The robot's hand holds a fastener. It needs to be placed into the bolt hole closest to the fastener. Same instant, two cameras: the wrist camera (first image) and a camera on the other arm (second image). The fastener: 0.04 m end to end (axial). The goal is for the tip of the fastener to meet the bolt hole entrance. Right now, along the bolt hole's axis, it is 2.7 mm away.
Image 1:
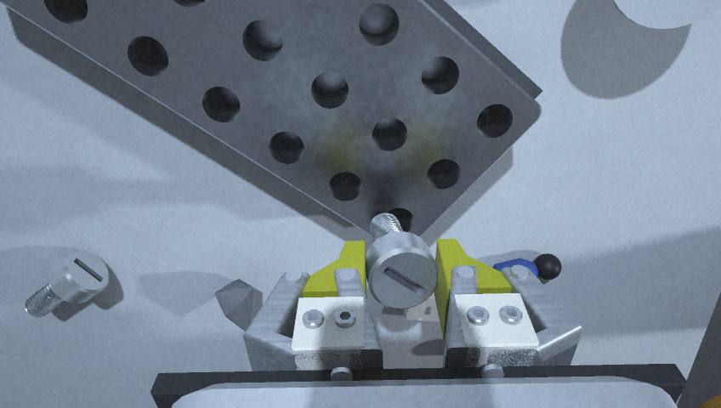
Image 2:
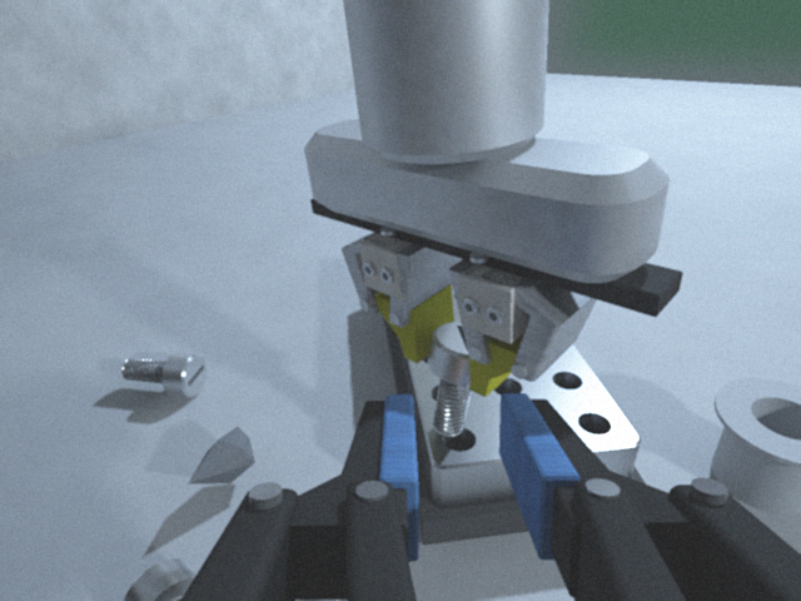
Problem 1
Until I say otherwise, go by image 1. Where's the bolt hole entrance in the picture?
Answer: [398, 221]
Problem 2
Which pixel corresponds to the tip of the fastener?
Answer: [384, 226]
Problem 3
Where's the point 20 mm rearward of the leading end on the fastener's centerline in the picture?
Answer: [393, 250]
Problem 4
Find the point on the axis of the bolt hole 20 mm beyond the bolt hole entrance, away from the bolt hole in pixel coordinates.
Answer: [404, 252]
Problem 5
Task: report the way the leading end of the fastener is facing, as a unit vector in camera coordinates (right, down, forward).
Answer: [-0.11, -0.39, 0.91]
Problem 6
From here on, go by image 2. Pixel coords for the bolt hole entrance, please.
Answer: [459, 439]
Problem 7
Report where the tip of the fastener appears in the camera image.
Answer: [447, 426]
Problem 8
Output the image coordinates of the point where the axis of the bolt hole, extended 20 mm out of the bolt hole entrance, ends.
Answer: [460, 397]
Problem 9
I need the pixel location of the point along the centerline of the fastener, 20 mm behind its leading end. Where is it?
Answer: [456, 383]
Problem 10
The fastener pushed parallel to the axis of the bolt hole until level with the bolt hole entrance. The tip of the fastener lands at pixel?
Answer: [447, 431]
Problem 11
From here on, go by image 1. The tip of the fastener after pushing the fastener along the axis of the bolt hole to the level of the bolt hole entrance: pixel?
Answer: [383, 222]
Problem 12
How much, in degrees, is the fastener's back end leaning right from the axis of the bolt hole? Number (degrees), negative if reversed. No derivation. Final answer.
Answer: 6
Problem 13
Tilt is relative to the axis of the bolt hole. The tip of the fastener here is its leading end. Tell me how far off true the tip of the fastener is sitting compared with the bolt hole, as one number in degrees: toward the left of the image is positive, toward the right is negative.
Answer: 6°
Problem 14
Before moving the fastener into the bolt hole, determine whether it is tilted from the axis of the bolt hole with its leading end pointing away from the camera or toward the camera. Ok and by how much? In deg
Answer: 7° away
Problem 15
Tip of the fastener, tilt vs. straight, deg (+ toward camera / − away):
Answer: -7°
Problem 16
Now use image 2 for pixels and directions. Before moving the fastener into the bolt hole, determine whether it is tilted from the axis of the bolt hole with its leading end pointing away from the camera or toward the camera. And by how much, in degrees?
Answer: 3° toward
